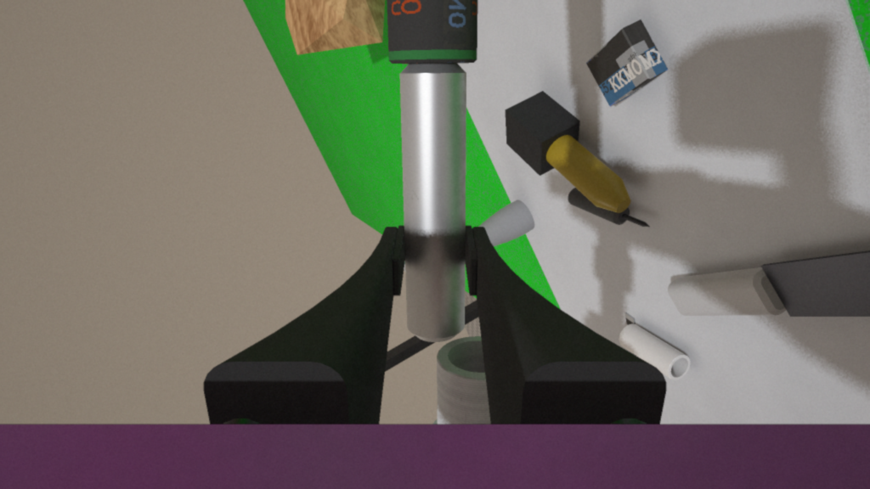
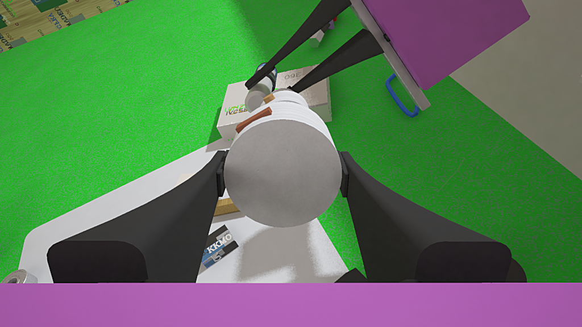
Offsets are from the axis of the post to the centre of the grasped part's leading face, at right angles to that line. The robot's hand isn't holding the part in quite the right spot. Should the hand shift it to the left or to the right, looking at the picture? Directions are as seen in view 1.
It should shift it to the left.

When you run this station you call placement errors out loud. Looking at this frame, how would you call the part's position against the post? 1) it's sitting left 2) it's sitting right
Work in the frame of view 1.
2

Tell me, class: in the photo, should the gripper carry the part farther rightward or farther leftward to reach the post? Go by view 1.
It should carry it farther leftward.

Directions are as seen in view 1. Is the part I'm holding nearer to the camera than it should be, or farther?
It's nearer than it should be.
